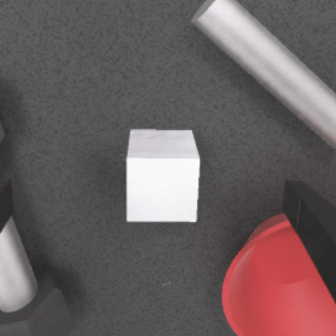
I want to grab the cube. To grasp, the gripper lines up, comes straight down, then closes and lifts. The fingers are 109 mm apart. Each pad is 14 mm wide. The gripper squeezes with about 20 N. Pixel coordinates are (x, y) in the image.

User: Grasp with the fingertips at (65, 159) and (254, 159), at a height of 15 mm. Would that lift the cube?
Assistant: Yes
